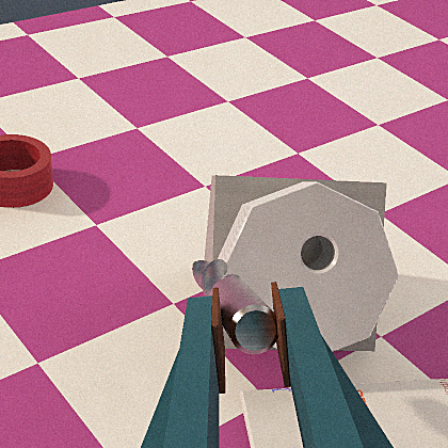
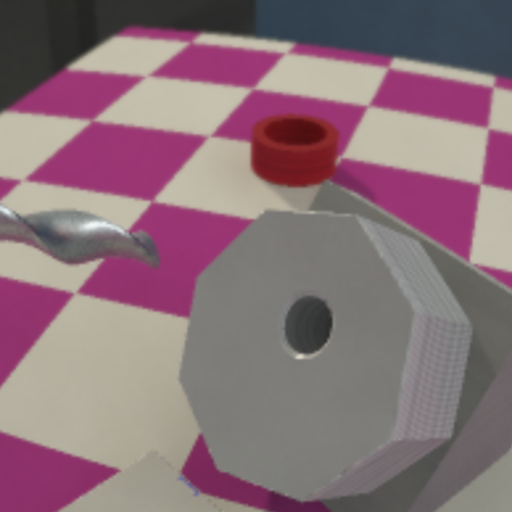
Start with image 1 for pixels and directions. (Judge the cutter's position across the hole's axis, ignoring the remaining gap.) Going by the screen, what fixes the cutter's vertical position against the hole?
Bring it higher

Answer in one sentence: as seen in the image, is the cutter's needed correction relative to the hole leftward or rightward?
Its needed correction is rightward.

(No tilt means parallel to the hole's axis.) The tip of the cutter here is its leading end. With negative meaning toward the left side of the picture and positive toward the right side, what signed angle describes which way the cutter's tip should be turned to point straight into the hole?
+2°

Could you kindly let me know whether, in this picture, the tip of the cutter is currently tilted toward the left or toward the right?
The tip is tilted toward the left.

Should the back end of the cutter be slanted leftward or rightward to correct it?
It should be slanted leftward.

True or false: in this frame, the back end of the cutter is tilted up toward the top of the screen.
False
